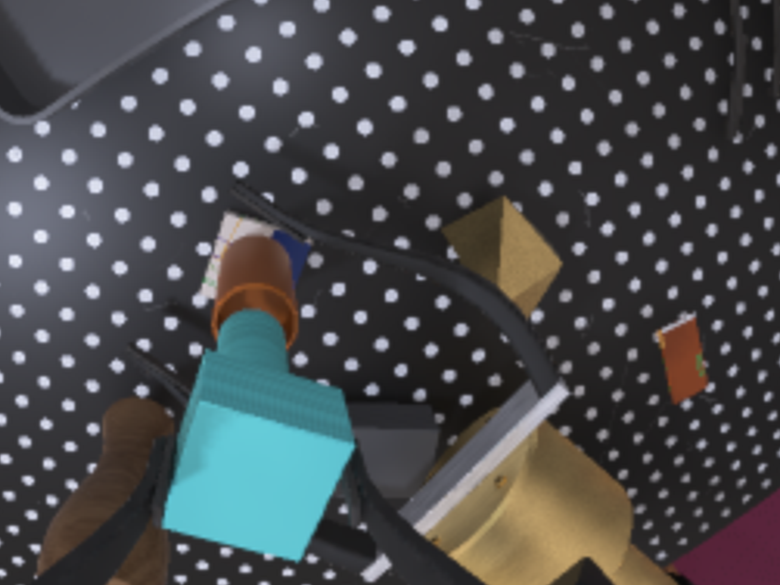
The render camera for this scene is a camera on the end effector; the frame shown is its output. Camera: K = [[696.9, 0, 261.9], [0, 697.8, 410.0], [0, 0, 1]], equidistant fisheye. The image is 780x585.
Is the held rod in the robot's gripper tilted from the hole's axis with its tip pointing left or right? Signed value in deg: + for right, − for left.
0
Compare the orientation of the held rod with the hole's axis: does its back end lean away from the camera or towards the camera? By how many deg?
Towards, 1°
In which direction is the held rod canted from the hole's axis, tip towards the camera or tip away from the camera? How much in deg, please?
Away, 1°
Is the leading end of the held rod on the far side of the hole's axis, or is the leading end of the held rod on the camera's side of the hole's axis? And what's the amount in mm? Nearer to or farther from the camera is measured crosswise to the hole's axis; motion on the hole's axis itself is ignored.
Far side, 1.5 mm
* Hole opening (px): [255, 324]
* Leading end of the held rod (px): [251, 340]
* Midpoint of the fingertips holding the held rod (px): [255, 443]
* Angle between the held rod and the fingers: 4°
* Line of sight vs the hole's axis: 23°
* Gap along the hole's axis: 8.8 mm
